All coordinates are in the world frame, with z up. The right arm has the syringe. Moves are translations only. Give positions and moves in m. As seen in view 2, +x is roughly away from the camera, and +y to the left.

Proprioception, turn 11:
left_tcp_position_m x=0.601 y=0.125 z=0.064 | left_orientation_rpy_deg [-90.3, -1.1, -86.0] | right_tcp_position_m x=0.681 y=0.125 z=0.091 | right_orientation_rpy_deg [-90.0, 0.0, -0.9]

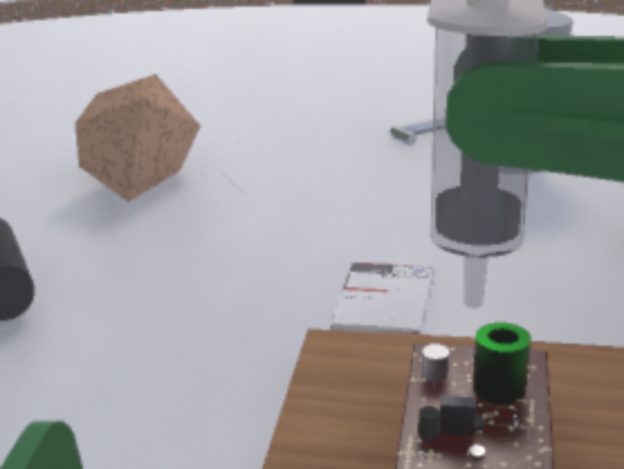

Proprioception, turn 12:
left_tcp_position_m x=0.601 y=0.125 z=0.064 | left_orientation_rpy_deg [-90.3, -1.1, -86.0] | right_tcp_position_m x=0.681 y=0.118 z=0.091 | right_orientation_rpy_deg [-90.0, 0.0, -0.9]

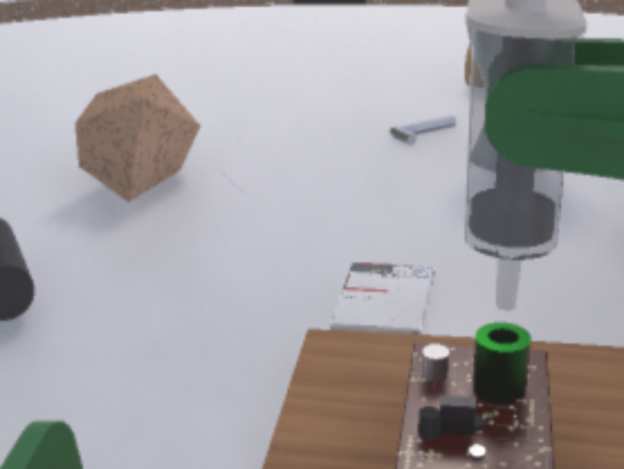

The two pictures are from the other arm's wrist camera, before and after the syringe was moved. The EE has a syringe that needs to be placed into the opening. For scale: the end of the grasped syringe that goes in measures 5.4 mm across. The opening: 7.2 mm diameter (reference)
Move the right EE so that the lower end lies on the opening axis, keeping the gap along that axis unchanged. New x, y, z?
x=0.681 y=0.118 z=0.091

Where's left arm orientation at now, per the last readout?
[-90.3, -1.1, -86.0]

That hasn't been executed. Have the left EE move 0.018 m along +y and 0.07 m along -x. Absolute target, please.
x=0.531 y=0.143 z=0.064
